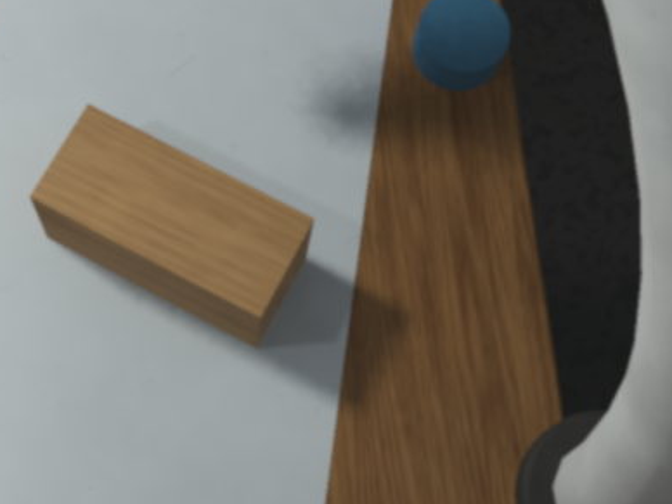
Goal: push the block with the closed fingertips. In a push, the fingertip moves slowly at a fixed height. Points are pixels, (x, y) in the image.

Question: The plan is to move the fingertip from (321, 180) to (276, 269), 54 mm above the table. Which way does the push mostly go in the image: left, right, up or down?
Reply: down

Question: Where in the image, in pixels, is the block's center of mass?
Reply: (174, 228)

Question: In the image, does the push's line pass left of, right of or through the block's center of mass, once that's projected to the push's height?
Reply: Right of it

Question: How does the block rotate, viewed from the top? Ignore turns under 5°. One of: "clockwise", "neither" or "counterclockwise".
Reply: clockwise
